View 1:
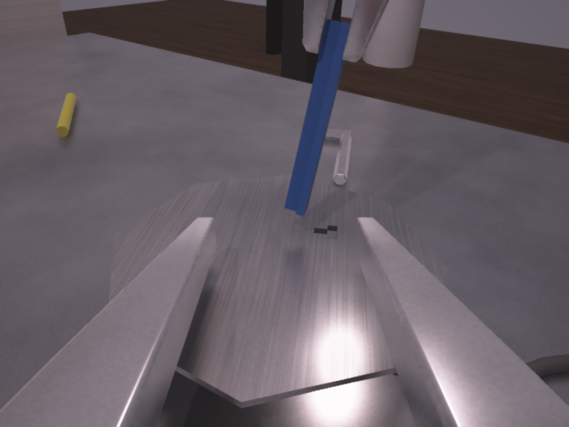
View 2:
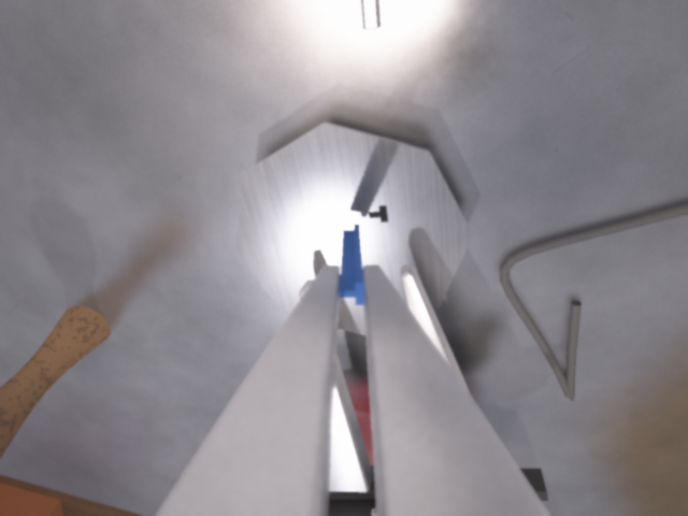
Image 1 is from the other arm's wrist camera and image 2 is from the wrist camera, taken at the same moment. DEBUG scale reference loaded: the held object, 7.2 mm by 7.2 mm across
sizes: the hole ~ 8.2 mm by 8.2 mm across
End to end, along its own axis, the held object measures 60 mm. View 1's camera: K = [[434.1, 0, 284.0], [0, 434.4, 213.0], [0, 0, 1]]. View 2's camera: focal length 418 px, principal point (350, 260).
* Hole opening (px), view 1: (325, 231)
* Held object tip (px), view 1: (295, 209)
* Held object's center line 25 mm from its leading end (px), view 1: (312, 138)
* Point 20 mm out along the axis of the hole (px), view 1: (330, 181)
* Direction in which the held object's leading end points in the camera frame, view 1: [-0.21, 0.90, 0.38]
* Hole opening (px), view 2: (378, 214)
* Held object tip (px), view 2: (351, 232)
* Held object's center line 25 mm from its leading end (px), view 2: (351, 252)
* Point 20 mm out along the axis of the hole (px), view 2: (374, 237)
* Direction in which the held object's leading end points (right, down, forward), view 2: [0.00, -0.36, 0.93]
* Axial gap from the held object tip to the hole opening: 9.3 mm
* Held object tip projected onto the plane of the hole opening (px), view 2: (353, 221)
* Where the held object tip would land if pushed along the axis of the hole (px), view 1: (293, 232)
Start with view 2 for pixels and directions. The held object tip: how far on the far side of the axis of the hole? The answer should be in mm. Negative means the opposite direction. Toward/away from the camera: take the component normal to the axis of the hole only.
5.7
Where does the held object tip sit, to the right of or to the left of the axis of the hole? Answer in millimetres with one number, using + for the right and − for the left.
-9.8
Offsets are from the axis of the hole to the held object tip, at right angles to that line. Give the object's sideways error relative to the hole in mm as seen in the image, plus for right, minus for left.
-9.8 mm
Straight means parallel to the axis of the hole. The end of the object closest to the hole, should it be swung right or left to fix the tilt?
It should be swung right.
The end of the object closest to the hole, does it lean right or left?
It leans left.
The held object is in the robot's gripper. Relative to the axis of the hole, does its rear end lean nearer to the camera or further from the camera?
Nearer
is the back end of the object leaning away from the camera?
no
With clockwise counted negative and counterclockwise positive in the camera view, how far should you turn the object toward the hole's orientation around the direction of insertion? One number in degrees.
+9°
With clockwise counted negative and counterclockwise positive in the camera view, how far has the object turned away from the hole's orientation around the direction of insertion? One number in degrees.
-9°
